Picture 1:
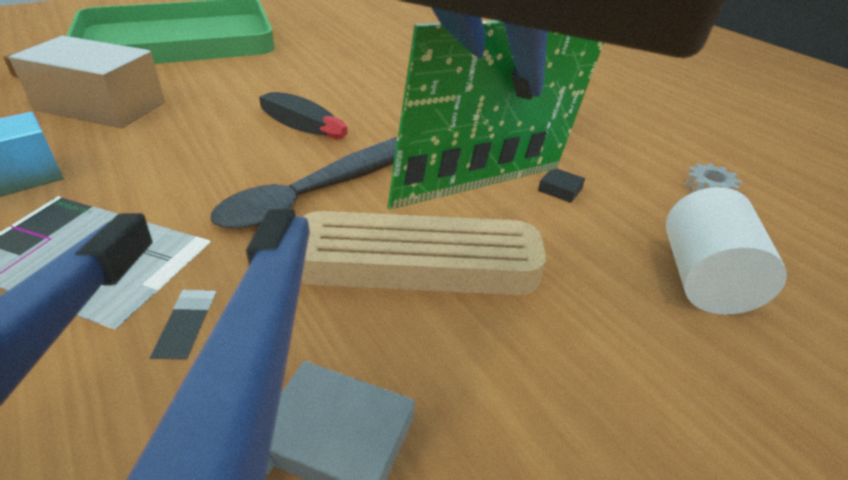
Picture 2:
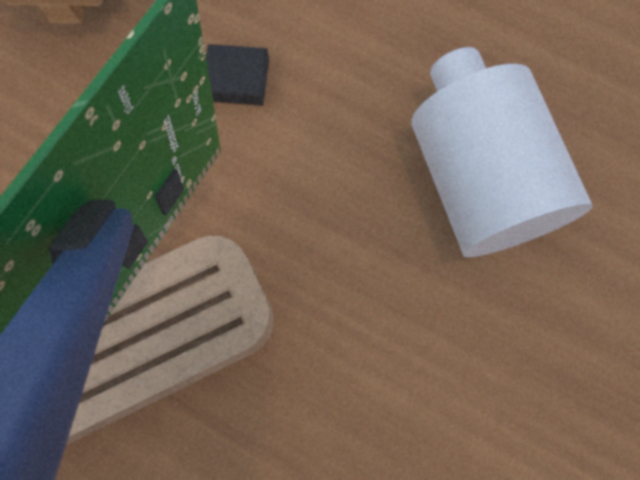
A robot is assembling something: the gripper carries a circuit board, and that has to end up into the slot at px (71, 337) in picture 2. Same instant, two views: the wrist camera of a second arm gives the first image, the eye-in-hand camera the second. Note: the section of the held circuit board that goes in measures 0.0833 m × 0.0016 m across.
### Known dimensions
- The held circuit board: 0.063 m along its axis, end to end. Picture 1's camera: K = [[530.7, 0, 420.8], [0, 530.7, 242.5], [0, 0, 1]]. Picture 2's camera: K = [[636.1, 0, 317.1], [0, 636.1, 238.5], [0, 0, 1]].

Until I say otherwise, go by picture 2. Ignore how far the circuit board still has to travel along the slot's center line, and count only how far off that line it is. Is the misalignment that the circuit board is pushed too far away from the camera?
No
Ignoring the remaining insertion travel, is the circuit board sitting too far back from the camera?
No.
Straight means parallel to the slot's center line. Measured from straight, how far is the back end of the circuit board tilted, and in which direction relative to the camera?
5°, toward the camera
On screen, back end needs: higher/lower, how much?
Lower, 5°
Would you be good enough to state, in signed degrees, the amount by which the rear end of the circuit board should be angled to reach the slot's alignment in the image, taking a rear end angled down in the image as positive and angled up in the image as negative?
+5°
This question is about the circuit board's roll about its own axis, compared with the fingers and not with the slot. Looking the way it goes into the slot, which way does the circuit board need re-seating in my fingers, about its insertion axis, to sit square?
Counterclockwise
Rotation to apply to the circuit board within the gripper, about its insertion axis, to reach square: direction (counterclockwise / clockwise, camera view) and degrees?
counterclockwise, 30°
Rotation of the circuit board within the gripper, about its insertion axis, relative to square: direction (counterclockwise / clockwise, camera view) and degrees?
clockwise, 30°
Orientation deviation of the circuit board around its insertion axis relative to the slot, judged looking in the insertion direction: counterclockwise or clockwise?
counterclockwise
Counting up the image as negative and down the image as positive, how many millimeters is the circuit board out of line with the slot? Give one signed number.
-13 mm
